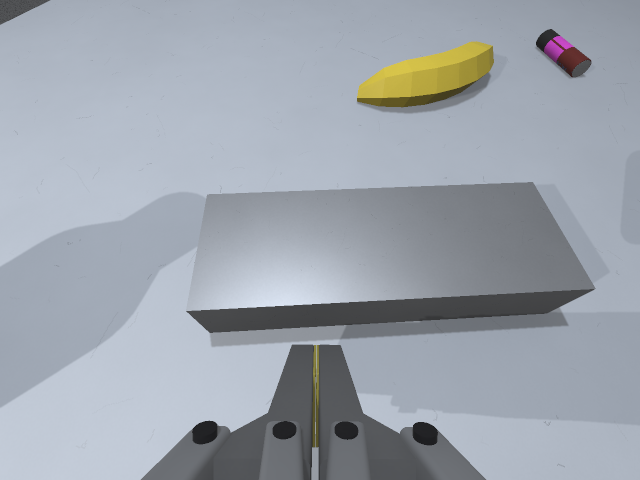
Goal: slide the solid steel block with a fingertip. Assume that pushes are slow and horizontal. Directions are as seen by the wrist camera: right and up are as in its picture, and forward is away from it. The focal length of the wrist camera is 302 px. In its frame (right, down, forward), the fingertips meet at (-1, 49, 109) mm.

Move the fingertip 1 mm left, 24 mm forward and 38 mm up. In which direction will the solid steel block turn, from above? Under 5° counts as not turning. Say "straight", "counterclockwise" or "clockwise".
clockwise

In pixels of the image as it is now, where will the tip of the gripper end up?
(315, 264)

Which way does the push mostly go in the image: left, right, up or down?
up
